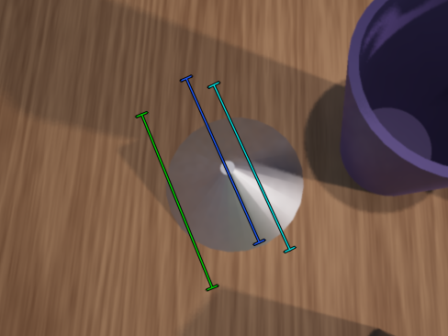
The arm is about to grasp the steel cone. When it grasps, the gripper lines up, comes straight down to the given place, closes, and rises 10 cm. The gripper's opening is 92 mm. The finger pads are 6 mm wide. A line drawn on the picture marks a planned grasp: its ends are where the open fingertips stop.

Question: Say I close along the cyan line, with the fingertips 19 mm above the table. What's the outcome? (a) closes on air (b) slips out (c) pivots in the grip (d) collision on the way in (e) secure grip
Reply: b
